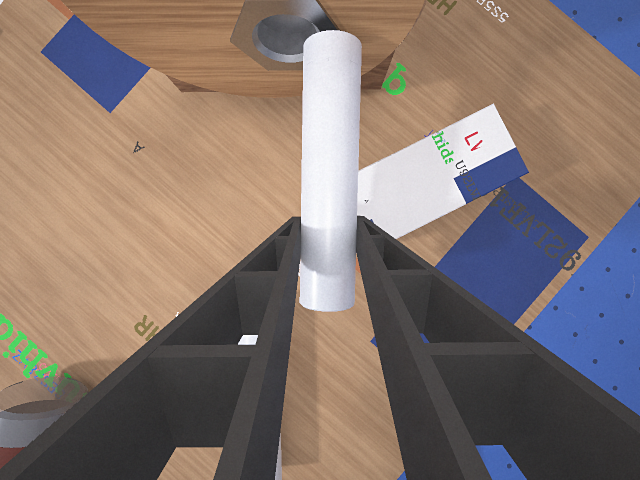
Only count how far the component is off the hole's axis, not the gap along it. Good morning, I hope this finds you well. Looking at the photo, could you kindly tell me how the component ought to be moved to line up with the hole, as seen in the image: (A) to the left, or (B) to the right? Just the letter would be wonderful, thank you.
A

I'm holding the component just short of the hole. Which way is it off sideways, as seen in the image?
Right.

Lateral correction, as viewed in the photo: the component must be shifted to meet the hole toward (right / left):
Left

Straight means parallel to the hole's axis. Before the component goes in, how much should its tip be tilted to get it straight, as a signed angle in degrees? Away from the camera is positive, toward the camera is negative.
+5.2°

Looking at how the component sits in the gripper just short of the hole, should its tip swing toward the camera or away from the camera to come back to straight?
Its tip should swing 5.2° away from the camera.

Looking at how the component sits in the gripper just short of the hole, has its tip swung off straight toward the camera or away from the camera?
Its tip has swung 5.2° toward the camera.

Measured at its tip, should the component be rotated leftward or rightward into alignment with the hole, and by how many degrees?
Leftward, 1.6°

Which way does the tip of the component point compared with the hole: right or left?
Right

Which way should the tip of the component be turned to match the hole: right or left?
Left
